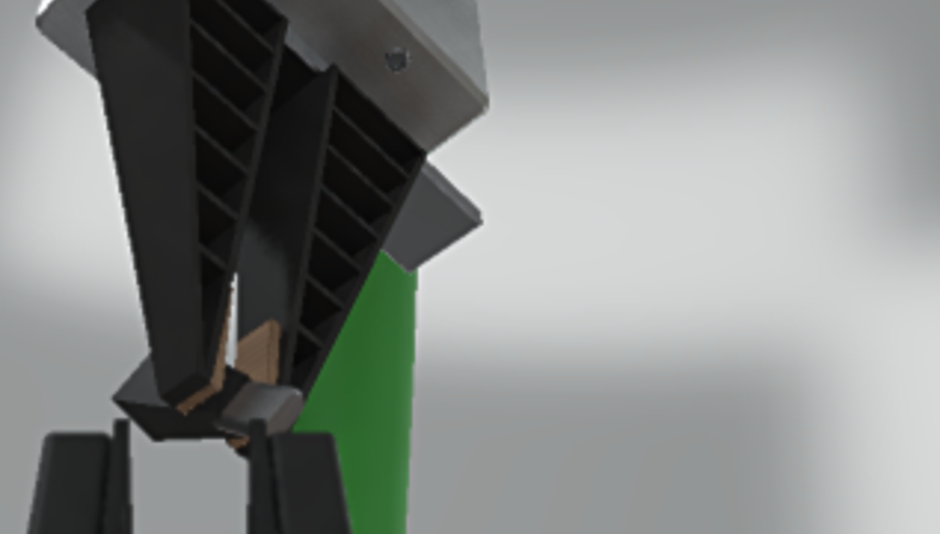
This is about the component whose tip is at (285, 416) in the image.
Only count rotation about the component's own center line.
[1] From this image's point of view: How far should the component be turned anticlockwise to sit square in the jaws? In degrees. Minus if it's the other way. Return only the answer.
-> 9

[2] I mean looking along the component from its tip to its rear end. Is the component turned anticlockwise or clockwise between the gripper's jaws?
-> clockwise

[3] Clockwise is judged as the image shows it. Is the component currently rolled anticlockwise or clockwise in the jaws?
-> clockwise

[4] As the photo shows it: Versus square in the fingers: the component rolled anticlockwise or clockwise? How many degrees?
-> 9 degrees clockwise
